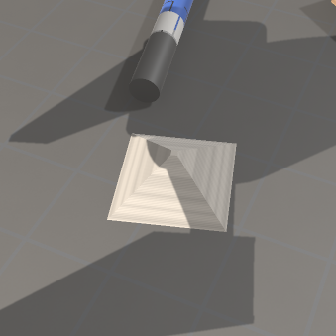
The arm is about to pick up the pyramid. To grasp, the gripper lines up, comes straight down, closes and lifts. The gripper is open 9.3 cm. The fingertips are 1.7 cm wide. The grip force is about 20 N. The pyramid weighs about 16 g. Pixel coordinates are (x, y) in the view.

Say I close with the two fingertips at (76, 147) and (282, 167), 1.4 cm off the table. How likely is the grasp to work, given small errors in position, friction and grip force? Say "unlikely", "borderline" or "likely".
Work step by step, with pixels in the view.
Way in: clear.
The fingers overlap it by 0.5 cm from their tips.
They meet a corner or a slope.
That's too steep for friction to hold.
Answer: unlikely
